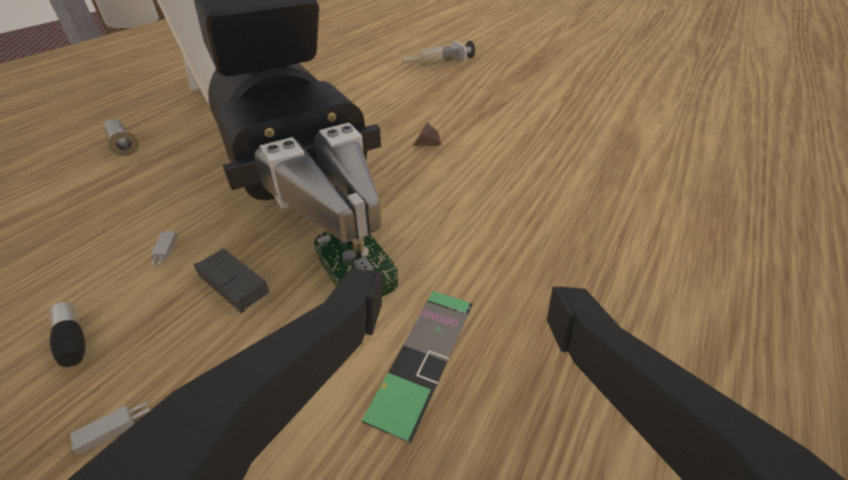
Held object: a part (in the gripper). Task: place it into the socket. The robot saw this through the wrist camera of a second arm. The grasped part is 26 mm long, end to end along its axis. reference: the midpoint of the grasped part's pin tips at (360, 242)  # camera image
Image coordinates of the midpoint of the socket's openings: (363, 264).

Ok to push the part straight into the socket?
Yes. It's lined up and straight, so guide it straight in.

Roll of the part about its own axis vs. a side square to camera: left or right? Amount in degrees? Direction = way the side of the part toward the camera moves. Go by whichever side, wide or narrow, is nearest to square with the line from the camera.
Can't tell exactly from this view: probably between 14° right and 48° right. A closer look or another angle would help.

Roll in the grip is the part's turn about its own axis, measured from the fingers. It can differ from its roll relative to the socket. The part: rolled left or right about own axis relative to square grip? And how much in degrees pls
Hard to tell from this view: somewhere between 30° left and 5° right. A closer look or another angle would help.
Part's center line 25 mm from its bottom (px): (356, 200)
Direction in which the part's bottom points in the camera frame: [-0.01, 0.75, 0.67]
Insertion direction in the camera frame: [-0.01, 0.75, 0.67]
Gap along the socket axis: 0.0149 m
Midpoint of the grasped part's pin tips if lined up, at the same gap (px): (360, 242)
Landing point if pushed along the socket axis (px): (363, 264)
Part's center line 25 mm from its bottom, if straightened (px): (356, 200)
